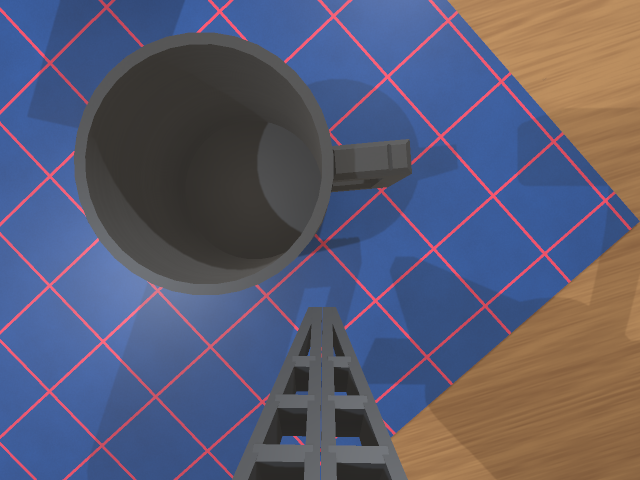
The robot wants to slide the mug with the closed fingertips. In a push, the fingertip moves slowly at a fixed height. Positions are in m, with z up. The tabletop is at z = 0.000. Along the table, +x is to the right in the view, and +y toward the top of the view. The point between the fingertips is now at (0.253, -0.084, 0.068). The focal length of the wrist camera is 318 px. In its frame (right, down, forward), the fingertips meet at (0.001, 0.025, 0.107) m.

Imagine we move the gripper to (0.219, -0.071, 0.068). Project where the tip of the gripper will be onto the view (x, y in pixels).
(220, 274)

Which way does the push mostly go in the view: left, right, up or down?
left

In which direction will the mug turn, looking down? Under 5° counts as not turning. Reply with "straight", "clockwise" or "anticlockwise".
clockwise
